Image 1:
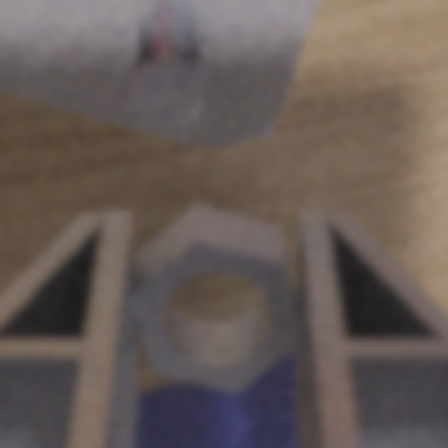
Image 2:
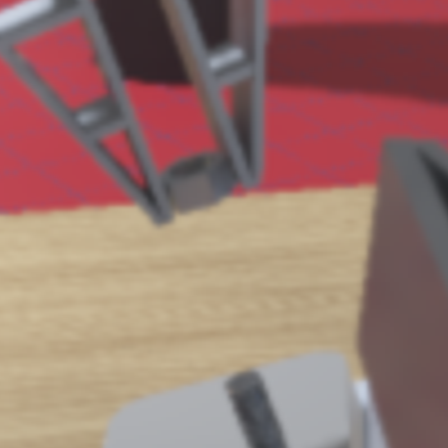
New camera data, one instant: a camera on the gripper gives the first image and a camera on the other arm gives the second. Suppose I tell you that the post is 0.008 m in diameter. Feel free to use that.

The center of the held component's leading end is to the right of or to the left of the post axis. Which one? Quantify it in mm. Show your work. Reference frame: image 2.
Leading end at (201, 197), post at (242, 379)
Gap along the axis ≈ 40.1 mm
Pushed straight on, it lands at (267, 370)
Its miss has a component of 26.8 px right
Scale that way ≈ 4.96 px/mm
Offset = 26.8 / 4.96 = 5.4 mm
Answer: 5.4 mm right
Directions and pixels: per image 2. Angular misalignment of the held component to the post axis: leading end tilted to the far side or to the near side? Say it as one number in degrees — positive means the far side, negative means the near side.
0
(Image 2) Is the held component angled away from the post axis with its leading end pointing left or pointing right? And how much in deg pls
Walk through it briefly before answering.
Leading end at (201, 197)
10 mm back along its center line: (185, 151)
If it were straight, that would be at (184, 152)
The difference has a component of 0.7 px right
At about 5.27 px/mm, that's 0.7 / 5.27 = 0.1 mm
Its back end leans asin(0.1 / 10) = 1° that way, so its leading end points left
Answer: 1 degree left
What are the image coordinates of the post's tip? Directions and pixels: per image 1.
(167, 95)
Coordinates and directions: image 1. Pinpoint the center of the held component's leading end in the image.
(215, 278)
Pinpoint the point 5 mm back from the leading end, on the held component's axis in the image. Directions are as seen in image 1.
(216, 308)
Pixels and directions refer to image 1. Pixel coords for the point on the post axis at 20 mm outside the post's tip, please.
(160, 173)
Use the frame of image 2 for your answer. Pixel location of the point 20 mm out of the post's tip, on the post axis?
(209, 296)
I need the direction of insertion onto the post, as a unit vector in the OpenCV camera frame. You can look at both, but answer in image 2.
[0.37, 0.85, 0.38]
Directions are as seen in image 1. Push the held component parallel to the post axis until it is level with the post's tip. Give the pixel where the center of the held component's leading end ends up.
(216, 98)
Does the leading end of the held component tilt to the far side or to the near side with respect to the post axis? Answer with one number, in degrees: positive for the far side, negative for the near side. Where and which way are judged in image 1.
0
